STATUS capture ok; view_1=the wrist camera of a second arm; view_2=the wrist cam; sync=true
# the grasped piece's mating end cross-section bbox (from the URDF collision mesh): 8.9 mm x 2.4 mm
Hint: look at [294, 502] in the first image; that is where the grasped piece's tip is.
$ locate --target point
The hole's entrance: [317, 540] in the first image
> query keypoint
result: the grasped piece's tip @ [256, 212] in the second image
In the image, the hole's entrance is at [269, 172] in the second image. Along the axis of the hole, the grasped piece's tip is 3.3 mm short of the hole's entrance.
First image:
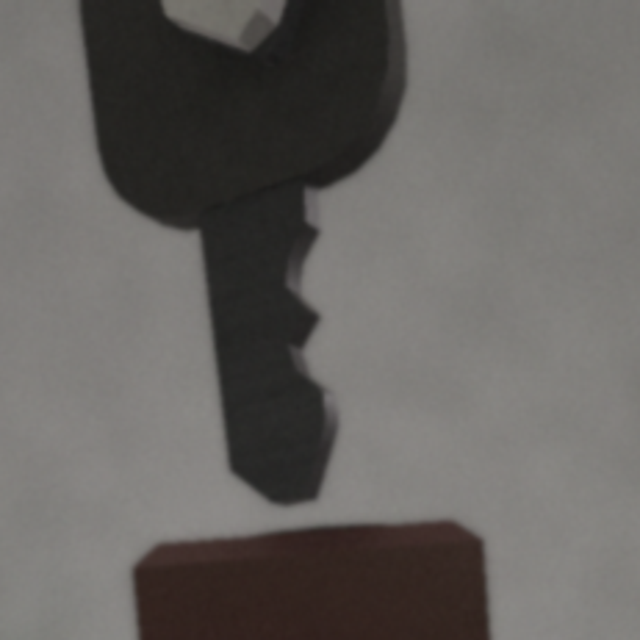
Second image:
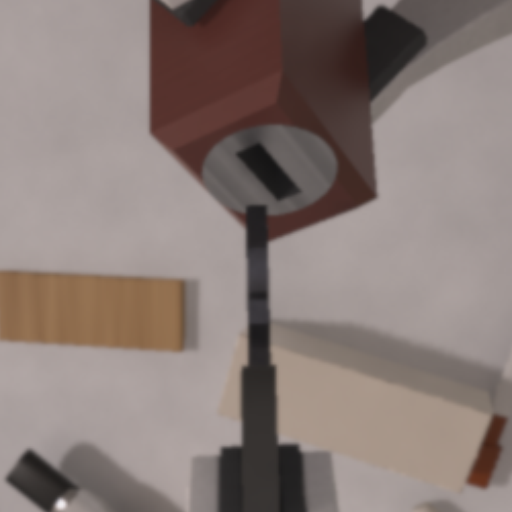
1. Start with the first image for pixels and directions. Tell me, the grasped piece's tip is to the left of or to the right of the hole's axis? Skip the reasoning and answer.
left
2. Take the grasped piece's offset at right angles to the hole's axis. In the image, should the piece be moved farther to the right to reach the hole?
Yes
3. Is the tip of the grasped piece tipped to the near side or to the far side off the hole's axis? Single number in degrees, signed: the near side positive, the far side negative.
2
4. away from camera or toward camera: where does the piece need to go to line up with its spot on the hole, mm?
toward camera, 2.4 mm
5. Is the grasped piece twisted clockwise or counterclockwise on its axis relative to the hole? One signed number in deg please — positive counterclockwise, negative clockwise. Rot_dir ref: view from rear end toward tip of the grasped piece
-29
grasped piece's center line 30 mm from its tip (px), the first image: [243, 83]
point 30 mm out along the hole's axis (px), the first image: [282, 104]
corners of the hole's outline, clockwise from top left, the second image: [234, 153], [259, 141], [302, 191], [278, 201]
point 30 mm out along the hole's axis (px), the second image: [279, 420]
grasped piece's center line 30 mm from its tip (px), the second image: [262, 465]
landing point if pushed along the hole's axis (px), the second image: [255, 187]
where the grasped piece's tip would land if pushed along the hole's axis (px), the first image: [298, 547]
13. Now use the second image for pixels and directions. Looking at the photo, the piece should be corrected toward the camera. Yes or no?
Yes
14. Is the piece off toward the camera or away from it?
away
